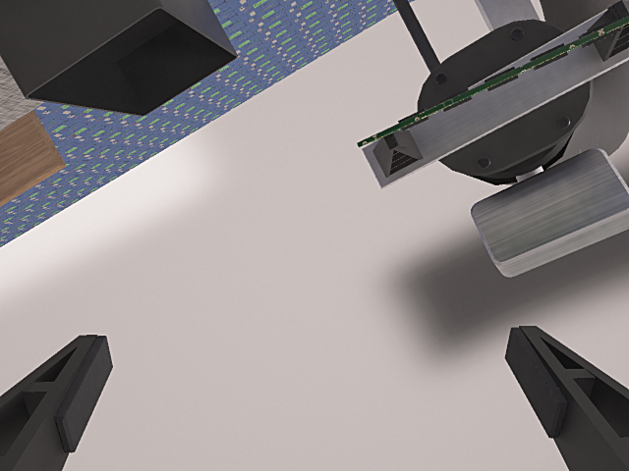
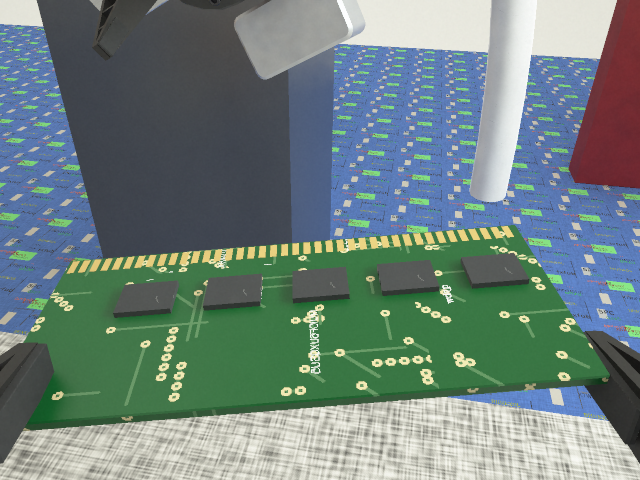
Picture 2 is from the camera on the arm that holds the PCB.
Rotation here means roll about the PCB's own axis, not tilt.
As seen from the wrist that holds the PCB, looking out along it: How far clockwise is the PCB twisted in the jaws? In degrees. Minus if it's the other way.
-4.7
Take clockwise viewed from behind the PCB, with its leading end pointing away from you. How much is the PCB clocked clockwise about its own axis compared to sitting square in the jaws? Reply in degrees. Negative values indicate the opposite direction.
-4.7
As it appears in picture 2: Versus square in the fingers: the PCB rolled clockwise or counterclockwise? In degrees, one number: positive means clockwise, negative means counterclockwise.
-4.7
